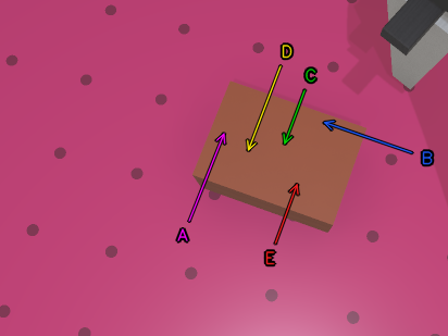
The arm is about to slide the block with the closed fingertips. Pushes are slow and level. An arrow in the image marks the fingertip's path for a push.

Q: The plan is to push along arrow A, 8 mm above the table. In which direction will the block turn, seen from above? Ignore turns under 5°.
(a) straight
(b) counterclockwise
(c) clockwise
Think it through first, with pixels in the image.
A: The push goes from [189, 221] to [223, 134].
In the image, it goes mostly up.
The center of mass is at [280, 159].
The push's line passes left of the center of mass.
Pushing up, left of the center of mass, turns it clockwise.
Answer: c
